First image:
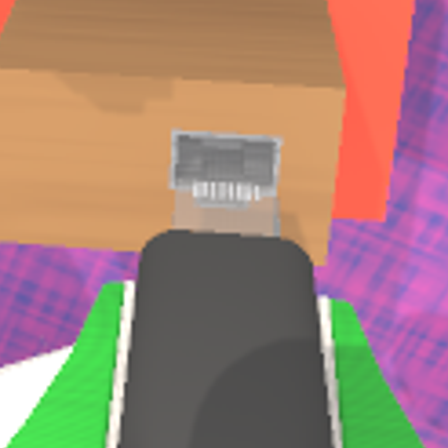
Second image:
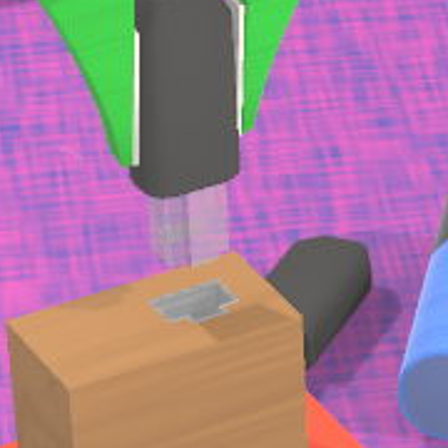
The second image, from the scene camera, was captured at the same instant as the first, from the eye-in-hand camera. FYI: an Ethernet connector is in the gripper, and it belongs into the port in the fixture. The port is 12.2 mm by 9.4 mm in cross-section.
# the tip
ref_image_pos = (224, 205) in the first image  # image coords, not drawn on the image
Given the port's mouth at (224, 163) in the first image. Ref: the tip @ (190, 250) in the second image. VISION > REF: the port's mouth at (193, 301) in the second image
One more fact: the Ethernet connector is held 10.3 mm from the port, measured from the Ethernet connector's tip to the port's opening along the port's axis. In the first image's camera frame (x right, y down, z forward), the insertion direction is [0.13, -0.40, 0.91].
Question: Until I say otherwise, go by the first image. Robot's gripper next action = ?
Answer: It's lined up and straight, so guide it straight in.

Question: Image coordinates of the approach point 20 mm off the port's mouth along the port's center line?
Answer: (224, 249)

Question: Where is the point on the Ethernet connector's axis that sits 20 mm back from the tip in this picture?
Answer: (224, 305)

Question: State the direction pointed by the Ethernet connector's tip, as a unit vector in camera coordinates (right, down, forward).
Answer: [0.13, -0.40, 0.91]

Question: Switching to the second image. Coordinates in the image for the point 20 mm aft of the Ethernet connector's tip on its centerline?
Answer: (183, 150)

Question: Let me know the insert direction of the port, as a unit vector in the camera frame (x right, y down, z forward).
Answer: [-0.02, 0.84, 0.54]

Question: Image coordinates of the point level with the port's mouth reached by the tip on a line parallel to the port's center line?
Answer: (193, 301)

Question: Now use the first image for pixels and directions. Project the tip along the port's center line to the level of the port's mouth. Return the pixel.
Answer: (224, 164)
